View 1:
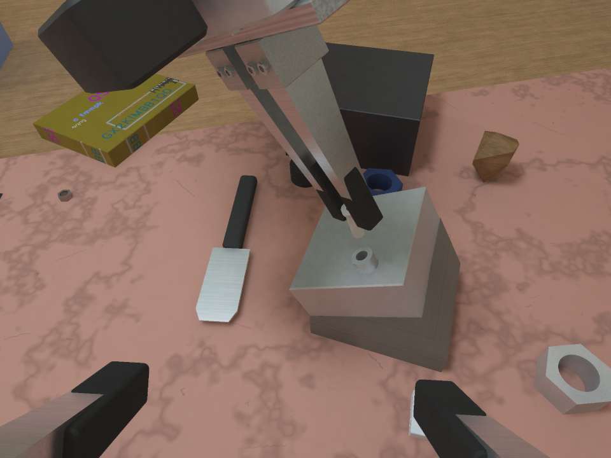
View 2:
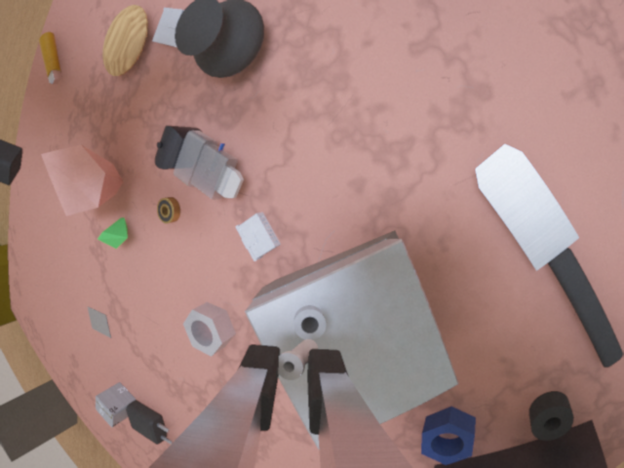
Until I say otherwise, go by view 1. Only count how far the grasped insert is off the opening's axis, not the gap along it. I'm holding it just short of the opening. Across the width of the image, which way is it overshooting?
To the right.
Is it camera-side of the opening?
No.
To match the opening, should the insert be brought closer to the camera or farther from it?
Closer
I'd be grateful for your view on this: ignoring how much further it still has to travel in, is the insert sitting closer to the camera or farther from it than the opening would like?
farther
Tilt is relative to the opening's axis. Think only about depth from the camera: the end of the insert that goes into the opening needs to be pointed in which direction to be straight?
Toward the camera
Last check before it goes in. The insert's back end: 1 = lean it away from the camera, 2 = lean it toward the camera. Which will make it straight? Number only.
1
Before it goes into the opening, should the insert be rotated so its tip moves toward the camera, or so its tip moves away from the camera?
It should be rotated so its tip moves toward the camera.
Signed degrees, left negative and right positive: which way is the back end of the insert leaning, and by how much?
+7°
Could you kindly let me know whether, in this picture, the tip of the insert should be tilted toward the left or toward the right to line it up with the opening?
The tip should be tilted toward the right.
